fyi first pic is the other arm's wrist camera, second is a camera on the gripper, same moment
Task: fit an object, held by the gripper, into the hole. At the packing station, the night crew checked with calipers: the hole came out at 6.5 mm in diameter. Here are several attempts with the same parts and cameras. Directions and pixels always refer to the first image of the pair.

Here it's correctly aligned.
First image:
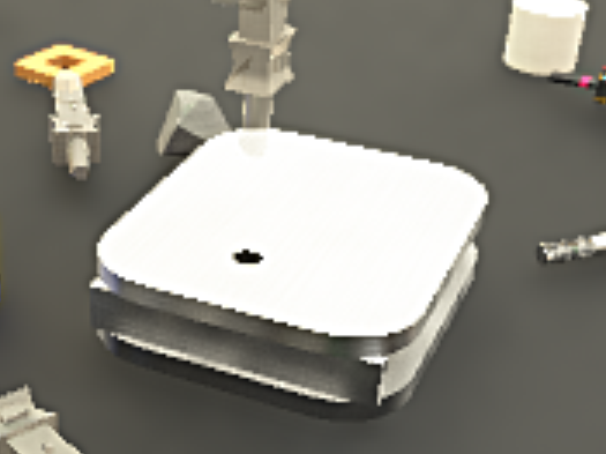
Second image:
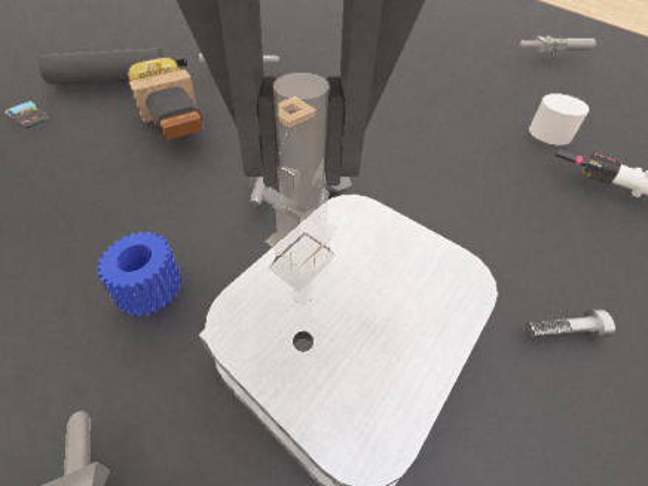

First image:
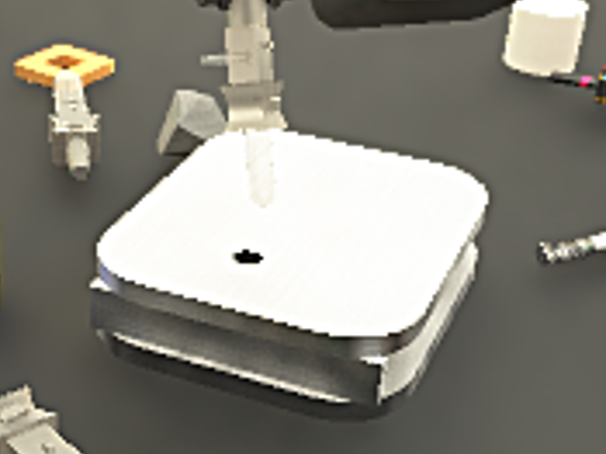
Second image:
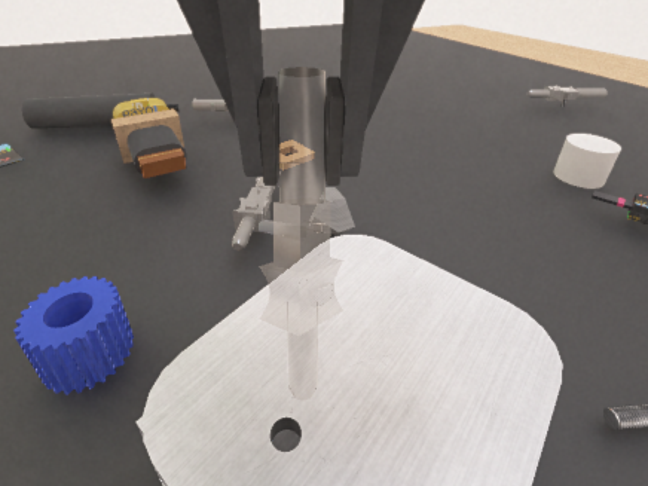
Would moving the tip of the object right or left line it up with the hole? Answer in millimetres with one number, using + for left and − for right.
2.7

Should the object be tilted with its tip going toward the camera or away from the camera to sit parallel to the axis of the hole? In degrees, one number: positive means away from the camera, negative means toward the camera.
25

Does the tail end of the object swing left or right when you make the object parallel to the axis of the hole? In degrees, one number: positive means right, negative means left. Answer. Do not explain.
9

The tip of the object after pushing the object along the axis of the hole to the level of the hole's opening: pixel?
(260, 251)

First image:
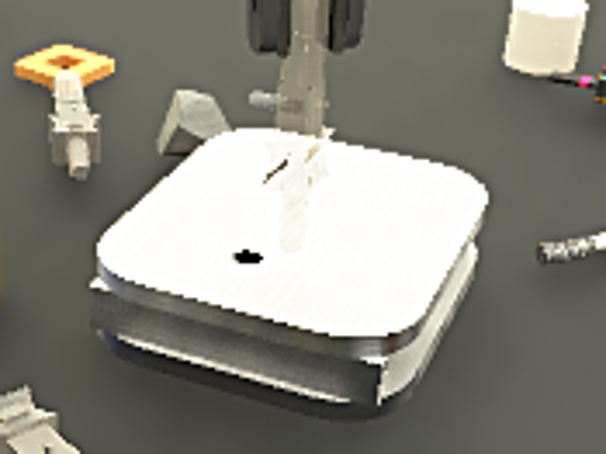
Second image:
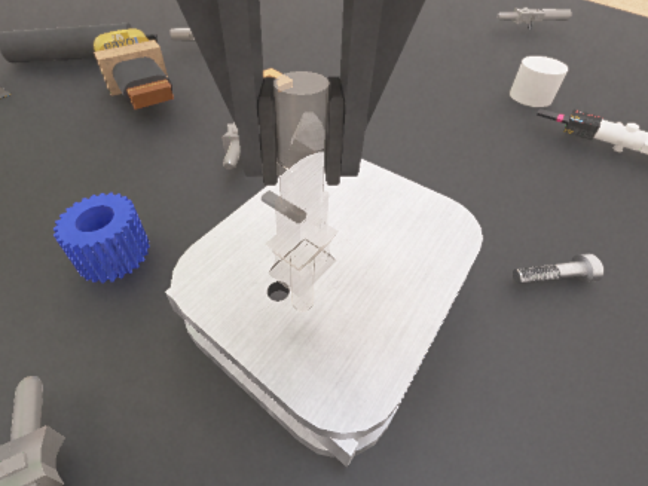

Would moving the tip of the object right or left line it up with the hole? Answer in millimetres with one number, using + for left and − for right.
9.0

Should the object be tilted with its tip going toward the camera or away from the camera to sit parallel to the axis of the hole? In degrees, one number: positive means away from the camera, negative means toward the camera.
3

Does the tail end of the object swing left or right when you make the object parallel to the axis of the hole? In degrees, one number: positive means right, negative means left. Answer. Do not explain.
1

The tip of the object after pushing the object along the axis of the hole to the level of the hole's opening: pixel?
(288, 272)
